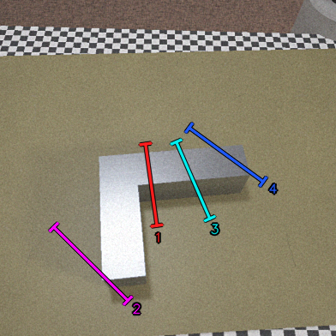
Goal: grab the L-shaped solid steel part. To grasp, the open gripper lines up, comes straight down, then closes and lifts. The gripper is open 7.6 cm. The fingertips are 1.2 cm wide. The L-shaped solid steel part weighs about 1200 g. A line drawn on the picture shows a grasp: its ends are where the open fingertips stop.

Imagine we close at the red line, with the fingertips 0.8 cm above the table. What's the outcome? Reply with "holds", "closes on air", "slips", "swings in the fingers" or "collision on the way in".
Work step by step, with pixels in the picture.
Open fingertips: [145, 143] and [156, 225]
Way in: clear.
The fingers overlap it by 2.2 cm from their tips.
Width at the pads: 2.7 cm
Once gripped, the pads press on it head-on.
Weight: about 1200 g
Center of mass: [155, 196], 1.7 cm horizontally from the middle of where it's gripped
The pads can hold that.
Answer: holds
